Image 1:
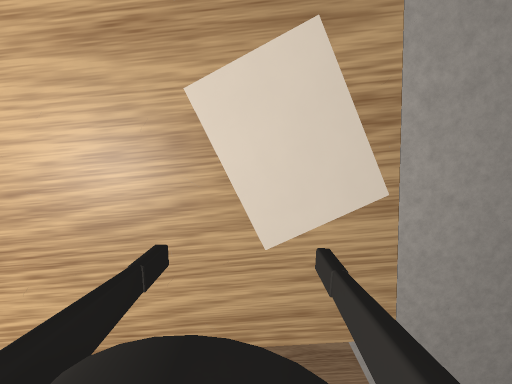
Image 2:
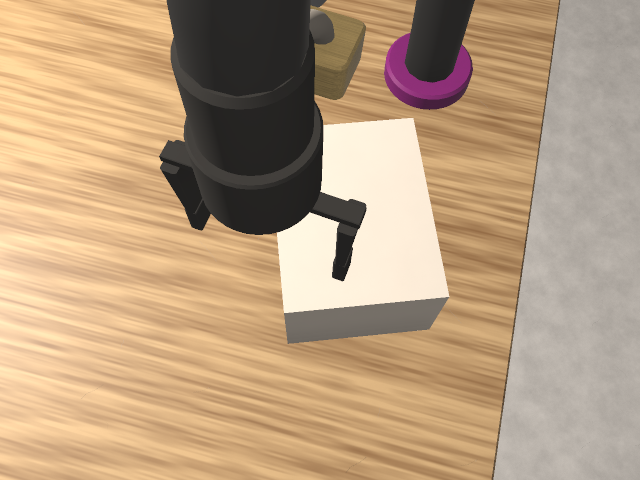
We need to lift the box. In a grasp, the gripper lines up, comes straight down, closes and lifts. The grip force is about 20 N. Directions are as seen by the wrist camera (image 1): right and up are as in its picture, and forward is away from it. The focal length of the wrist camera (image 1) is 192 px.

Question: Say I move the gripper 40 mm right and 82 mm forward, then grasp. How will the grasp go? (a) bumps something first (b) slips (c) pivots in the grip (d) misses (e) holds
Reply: b

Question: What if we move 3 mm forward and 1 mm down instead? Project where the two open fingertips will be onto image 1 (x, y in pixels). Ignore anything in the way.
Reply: [170, 255] and [314, 258]

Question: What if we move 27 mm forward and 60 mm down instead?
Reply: [184, 320] and [304, 324]

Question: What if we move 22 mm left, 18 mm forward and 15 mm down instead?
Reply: [149, 267] and [277, 271]

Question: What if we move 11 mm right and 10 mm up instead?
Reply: [186, 239] and [333, 242]
